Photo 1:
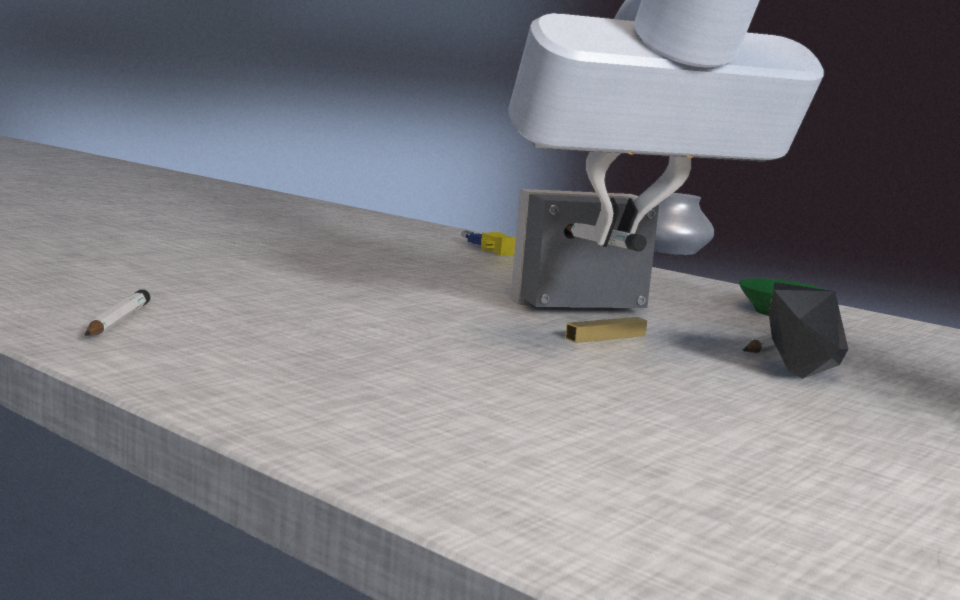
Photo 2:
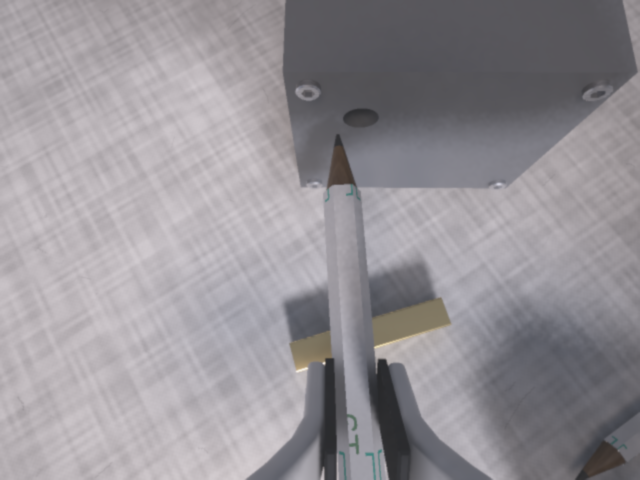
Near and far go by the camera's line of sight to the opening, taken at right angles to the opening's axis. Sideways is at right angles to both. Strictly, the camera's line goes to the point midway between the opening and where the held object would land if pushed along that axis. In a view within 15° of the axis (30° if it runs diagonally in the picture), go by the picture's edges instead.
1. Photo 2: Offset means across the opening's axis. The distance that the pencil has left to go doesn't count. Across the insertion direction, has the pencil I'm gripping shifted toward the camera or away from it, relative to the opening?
It has shifted toward the camera.
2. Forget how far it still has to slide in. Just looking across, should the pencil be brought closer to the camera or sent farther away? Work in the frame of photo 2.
farther away
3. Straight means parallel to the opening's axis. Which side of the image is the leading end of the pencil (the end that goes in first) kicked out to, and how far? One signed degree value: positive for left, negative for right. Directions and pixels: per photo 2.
4°
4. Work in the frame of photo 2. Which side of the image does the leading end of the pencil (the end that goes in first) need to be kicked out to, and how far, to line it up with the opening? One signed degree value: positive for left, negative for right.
-4°
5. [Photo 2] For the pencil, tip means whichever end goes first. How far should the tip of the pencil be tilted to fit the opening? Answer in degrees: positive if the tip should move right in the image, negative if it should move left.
+4°
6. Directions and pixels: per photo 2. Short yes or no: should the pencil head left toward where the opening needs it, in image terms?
No
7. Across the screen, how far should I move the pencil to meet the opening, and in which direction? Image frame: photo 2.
6.0 mm to the right
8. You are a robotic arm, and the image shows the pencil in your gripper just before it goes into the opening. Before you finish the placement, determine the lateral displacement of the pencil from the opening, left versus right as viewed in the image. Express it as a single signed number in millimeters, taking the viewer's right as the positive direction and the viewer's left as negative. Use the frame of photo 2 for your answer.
-6.0 mm
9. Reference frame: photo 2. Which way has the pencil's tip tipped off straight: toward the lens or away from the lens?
Away from the lens, by 4°.
